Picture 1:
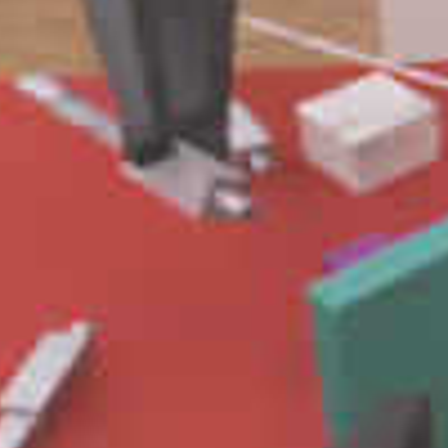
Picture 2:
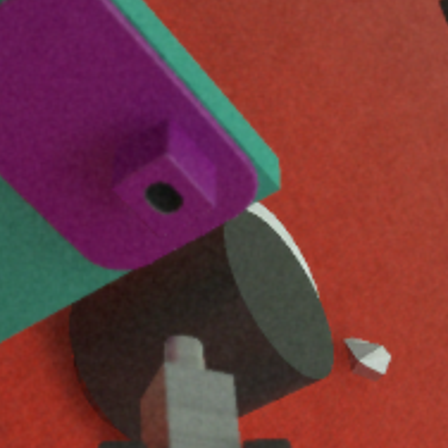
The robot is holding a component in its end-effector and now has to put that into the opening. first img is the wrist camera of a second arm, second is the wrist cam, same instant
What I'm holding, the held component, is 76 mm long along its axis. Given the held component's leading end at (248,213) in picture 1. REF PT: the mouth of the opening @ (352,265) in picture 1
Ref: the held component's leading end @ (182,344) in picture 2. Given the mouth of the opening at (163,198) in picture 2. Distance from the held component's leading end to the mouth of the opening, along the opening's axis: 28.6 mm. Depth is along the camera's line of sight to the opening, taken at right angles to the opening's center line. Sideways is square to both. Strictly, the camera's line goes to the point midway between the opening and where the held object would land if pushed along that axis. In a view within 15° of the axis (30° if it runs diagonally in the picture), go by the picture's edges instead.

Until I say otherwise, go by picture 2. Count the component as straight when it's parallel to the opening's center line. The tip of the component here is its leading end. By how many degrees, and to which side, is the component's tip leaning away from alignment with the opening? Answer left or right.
5 degrees, left

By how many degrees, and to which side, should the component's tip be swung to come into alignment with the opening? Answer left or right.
5 degrees, right

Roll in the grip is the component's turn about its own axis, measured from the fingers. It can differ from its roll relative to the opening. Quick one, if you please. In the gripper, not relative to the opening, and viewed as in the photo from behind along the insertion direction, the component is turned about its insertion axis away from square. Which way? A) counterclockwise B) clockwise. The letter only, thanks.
B

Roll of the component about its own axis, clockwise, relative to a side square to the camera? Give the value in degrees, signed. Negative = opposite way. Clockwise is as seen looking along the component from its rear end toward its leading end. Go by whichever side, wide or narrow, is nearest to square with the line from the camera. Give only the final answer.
25

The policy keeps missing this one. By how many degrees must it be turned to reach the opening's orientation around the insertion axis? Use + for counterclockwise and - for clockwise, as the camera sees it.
-31°

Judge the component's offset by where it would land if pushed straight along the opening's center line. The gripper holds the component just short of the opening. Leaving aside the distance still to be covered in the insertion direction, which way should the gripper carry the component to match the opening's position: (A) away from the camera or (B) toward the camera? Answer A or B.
B

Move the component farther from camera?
No

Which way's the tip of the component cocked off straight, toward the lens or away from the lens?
Toward

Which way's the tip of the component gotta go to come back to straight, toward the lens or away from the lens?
Away
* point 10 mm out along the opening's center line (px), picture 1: (324,243)
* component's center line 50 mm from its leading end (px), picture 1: (104,127)
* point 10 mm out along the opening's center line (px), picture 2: (161,237)
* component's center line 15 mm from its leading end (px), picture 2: (189,427)
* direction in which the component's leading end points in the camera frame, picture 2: [-0.07, -0.78, 0.63]
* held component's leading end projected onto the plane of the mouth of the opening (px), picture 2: (187,221)
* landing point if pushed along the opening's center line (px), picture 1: (326,277)

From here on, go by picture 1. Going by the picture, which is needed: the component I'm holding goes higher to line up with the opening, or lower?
higher
